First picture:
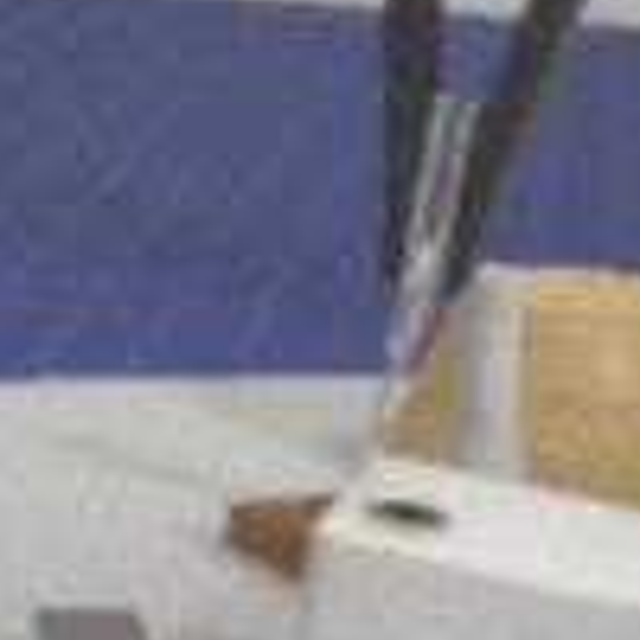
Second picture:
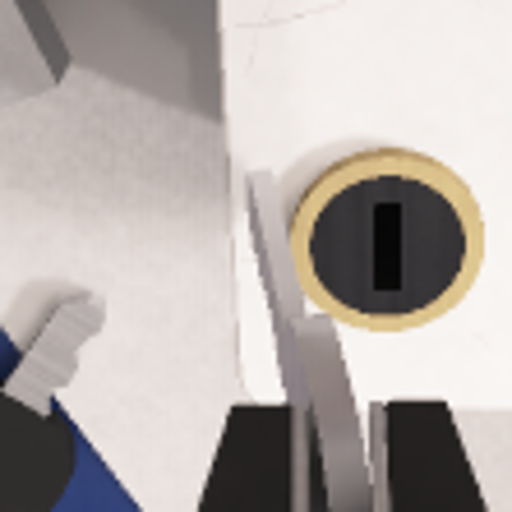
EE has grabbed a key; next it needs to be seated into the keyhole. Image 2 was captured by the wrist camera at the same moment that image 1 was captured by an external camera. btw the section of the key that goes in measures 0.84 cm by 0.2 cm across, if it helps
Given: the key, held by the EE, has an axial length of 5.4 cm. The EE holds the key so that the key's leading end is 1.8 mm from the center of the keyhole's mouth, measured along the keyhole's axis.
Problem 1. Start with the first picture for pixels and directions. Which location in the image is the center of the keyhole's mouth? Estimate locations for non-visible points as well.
(408, 513)
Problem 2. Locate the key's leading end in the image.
(359, 482)
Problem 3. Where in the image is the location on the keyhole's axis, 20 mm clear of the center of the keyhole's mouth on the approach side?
(427, 412)
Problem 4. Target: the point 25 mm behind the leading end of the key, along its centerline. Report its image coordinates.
(395, 368)
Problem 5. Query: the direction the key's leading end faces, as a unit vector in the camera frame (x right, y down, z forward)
[-0.30, 0.91, 0.28]
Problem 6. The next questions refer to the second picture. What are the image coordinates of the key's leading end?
(257, 190)
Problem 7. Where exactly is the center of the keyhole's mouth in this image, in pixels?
(387, 247)
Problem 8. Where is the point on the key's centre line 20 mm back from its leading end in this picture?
(288, 326)
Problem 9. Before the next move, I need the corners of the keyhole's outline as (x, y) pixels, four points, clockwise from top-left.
(373, 203), (401, 203), (401, 290), (374, 290)
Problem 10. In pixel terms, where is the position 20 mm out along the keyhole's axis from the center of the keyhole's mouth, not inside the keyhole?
(395, 358)
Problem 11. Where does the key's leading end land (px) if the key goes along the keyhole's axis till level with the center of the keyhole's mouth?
(257, 181)
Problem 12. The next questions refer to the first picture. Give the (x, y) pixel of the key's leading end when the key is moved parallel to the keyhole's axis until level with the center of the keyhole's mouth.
(357, 490)
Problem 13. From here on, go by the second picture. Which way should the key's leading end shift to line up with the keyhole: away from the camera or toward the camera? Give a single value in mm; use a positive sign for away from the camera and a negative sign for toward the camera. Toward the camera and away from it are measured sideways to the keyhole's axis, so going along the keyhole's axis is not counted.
+6.8
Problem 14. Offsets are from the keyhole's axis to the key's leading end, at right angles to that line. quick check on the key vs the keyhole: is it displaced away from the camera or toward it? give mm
toward the camera, 6.8 mm
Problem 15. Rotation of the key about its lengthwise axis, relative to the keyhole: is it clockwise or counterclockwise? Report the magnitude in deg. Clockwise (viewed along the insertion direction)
0°
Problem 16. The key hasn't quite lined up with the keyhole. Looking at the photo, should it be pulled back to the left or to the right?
It should be pulled back to the right.
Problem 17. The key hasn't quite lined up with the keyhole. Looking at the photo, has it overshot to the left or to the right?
It has overshot to the left.
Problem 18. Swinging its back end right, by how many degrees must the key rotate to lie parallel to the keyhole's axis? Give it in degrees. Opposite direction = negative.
-8
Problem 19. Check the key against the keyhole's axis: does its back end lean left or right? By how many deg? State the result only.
8° right
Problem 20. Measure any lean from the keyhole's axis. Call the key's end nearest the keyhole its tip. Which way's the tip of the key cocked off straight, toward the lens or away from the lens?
Toward
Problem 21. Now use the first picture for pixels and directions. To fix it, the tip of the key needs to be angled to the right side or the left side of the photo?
It needs to be angled to the right side.
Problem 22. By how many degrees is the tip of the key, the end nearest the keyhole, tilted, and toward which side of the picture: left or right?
7° to the left
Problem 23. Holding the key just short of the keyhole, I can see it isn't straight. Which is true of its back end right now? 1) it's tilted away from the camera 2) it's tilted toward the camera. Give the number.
2
